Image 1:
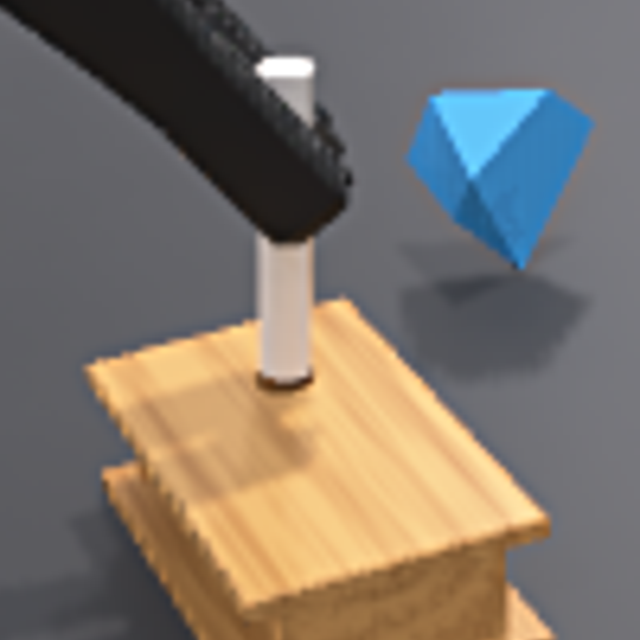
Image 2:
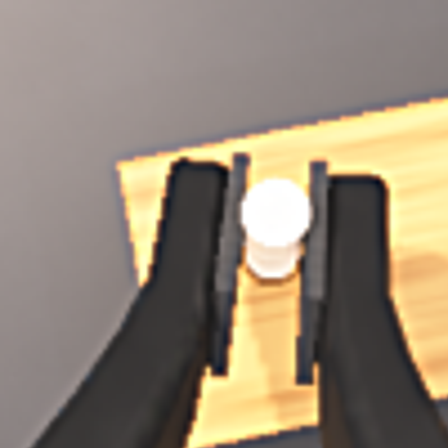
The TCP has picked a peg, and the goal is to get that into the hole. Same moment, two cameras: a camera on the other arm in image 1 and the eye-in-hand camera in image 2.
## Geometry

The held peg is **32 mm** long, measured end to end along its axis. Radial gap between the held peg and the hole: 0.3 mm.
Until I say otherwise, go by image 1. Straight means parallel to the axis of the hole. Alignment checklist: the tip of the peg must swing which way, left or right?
right
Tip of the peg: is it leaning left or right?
Left.
